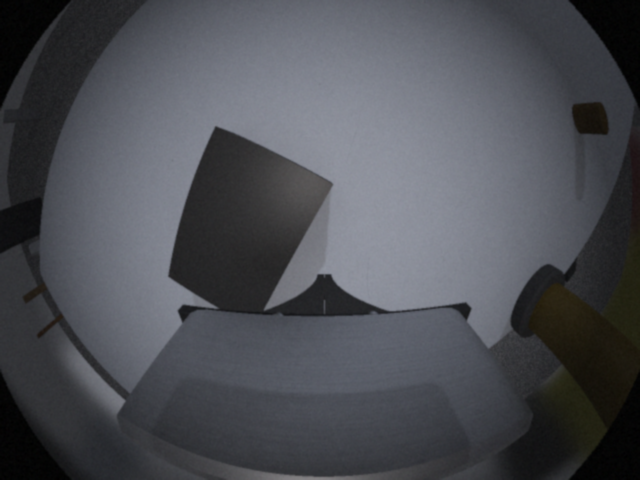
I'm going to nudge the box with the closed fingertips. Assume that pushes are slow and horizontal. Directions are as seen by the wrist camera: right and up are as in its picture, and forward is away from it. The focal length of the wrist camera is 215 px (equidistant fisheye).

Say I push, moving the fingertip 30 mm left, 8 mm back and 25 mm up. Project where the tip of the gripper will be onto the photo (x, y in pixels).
(270, 240)

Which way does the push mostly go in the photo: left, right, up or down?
left

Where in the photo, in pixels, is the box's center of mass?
(239, 231)

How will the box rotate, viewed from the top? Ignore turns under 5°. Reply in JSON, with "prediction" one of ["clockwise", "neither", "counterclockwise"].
{"prediction": "counterclockwise"}

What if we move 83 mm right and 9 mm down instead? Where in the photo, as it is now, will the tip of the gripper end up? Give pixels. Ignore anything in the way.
(447, 290)
